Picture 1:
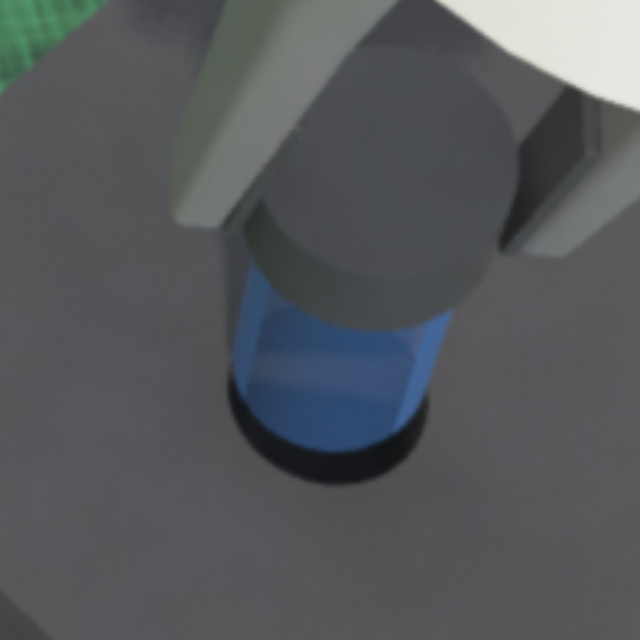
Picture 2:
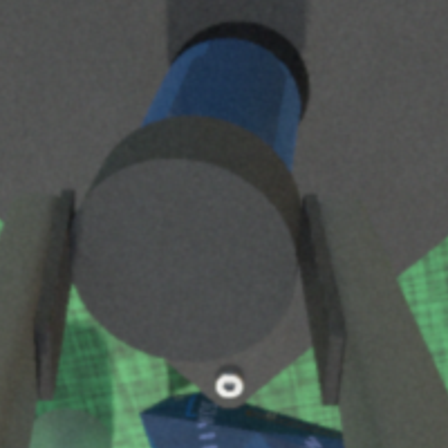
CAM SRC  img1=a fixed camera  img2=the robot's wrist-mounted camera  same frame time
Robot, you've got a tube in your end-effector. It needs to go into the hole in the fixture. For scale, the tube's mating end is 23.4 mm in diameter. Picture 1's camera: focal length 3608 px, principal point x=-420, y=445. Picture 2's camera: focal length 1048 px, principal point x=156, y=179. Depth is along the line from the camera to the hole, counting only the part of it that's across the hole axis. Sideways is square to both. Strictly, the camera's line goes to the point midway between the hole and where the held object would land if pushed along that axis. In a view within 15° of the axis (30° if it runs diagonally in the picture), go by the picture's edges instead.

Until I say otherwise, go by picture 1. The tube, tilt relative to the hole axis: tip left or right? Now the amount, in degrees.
Right, 5°
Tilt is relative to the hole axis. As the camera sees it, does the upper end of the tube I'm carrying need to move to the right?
Yes
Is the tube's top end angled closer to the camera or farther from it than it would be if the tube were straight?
It's angled closer to the camera.
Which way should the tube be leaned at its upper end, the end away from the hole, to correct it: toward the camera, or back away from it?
Back away from it
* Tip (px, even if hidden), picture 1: x=329, y=365
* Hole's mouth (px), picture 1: x=327, y=393
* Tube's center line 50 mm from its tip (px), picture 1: x=380, y=178
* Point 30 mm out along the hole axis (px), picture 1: x=384, y=282
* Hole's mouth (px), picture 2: x=237, y=91
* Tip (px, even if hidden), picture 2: x=229, y=104
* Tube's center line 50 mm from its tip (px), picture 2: x=185, y=248
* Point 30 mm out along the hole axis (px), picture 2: x=239, y=155
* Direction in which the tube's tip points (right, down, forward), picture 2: [0.17, -0.42, 0.89]
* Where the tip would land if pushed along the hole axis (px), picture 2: x=229, y=90
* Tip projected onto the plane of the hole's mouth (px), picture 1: x=316, y=391
